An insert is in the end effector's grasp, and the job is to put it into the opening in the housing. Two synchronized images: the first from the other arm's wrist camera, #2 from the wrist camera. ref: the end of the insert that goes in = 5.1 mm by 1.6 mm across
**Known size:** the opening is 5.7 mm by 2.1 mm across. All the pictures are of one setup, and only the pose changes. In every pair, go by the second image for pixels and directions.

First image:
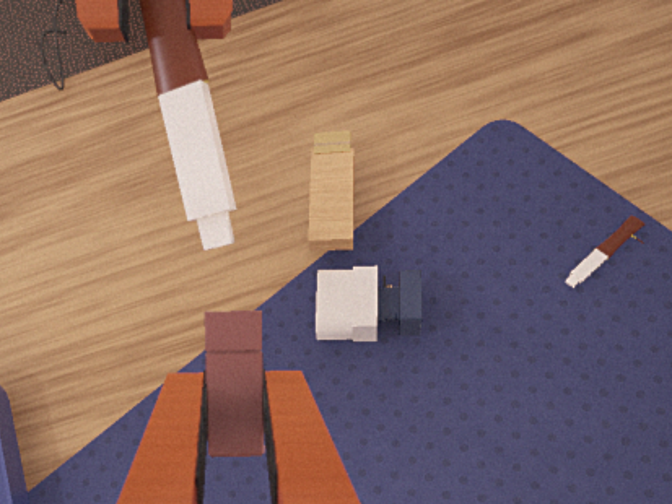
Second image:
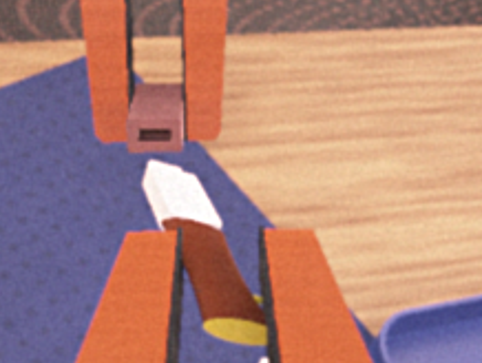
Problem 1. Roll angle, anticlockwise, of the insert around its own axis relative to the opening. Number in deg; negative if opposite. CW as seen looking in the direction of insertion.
-20
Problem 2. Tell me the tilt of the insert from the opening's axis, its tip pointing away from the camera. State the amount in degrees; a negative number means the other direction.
3
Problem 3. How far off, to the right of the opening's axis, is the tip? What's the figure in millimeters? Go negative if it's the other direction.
2.3
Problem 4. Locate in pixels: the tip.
[163, 168]
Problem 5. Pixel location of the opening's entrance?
[154, 135]
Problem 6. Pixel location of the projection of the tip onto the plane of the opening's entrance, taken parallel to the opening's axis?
[166, 147]
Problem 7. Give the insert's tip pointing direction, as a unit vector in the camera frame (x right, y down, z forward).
[-0.23, -0.44, 0.87]

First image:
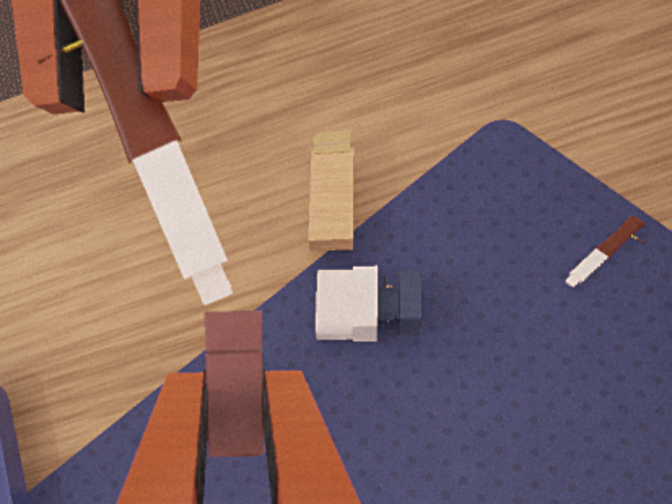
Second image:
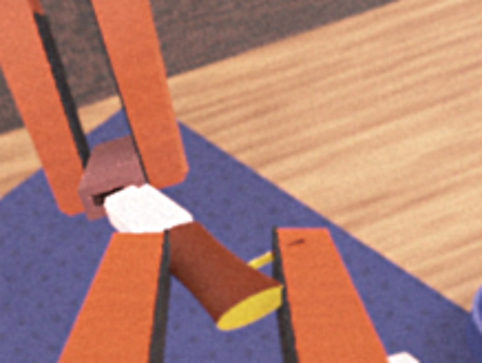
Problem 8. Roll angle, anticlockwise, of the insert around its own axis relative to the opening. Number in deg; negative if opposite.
1
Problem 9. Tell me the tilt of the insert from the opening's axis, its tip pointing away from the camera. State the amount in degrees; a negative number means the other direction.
13
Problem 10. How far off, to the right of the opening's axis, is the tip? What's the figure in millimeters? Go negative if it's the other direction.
1.7
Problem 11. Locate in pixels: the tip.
[120, 196]
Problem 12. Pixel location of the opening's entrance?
[109, 197]
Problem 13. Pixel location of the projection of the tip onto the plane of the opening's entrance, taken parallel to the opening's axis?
[121, 192]
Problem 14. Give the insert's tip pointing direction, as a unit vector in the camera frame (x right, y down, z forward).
[-0.38, -0.31, 0.87]

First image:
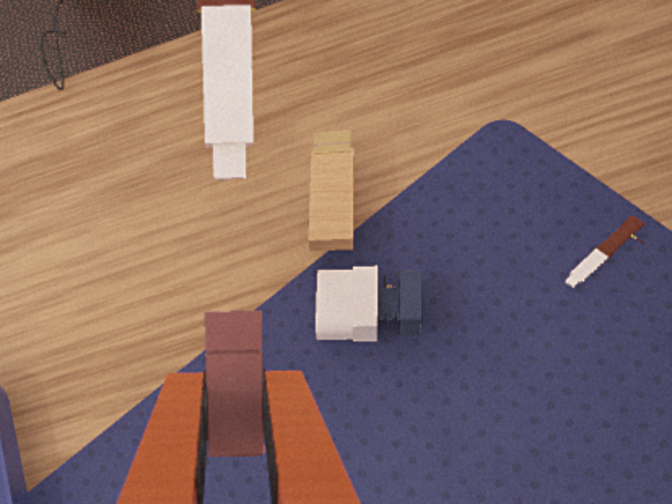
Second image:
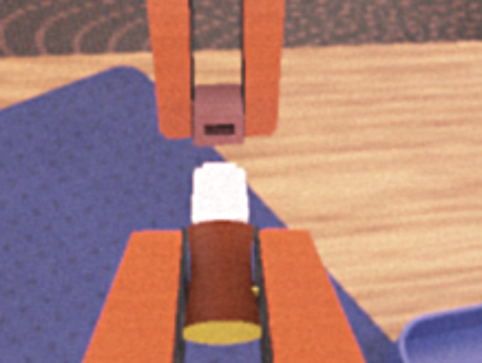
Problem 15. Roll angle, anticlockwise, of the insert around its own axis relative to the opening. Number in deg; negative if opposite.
0
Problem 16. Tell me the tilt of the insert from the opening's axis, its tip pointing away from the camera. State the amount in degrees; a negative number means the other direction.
0
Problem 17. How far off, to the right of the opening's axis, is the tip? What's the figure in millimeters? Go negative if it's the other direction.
0.0
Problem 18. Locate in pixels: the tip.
[219, 168]
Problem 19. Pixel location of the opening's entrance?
[218, 130]
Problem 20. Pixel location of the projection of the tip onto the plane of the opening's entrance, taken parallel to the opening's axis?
[218, 130]
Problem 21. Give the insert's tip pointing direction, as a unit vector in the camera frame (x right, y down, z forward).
[-0.02, -0.44, 0.90]

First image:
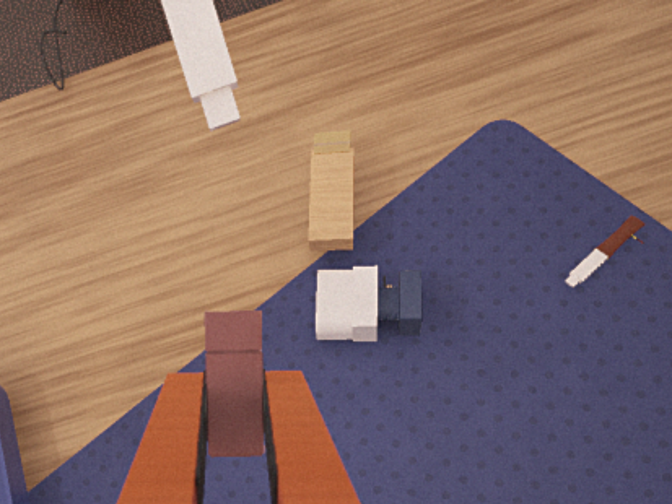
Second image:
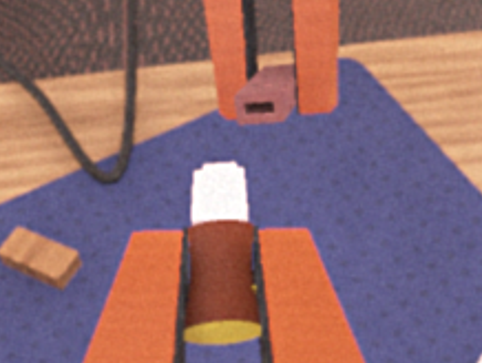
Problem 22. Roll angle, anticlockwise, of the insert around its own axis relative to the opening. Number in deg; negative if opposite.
-4
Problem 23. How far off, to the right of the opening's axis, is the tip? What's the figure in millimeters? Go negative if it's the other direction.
0.8
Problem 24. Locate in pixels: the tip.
[219, 168]
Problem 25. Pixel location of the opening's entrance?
[258, 108]
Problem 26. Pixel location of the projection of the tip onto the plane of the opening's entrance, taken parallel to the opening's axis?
[262, 115]
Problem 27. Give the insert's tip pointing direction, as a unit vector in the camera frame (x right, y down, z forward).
[-0.02, -0.44, 0.90]
